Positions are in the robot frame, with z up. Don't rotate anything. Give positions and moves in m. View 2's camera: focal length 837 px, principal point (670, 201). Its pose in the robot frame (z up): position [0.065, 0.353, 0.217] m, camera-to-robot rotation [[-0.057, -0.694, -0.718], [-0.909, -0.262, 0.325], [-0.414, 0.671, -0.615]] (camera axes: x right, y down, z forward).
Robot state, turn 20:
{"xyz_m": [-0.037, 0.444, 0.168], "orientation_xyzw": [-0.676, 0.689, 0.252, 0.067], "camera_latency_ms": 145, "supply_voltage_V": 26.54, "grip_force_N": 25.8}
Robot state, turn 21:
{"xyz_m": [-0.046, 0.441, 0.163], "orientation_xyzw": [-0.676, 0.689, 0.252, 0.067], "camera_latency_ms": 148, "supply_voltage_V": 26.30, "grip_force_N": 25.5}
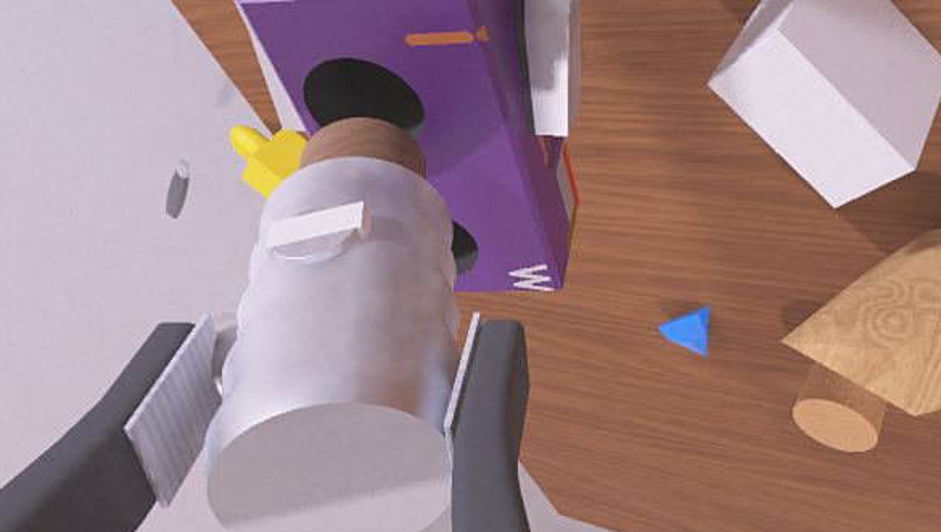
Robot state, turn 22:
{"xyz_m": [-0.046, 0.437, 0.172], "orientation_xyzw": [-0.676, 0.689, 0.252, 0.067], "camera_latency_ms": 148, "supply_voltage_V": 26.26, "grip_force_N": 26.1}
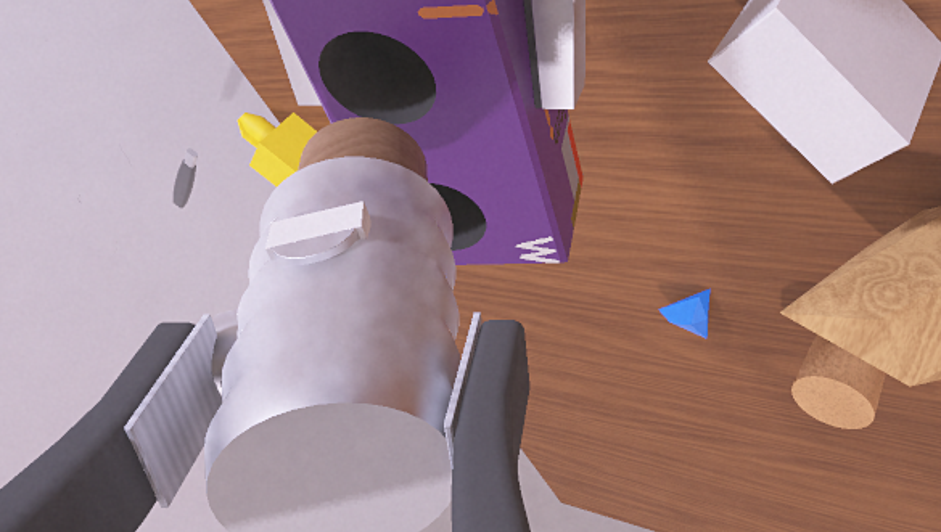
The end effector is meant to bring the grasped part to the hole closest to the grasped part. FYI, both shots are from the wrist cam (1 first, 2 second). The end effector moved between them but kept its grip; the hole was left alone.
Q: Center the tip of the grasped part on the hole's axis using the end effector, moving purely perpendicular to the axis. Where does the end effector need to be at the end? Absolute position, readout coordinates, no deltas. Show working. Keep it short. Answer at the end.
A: Now at [-0.046, 0.437, 0.172]
Move by [0.009, 0.000, 0.000]
x: -0.046 + 0.009 = -0.037
y: 0.437 + 0.000 = 0.437
z: 0.172 + 0.000 = 0.172
Final answer: [-0.037, 0.437, 0.172]
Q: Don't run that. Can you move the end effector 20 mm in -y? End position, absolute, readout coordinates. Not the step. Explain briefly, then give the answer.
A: Now at [-0.046, 0.437, 0.172]
Move by [0.000, -0.020, 0.000]
x: -0.046 + 0.000 = -0.046
y: 0.437 - 0.020 = 0.417
z: 0.172 + 0.000 = 0.172
Final answer: [-0.046, 0.417, 0.172]
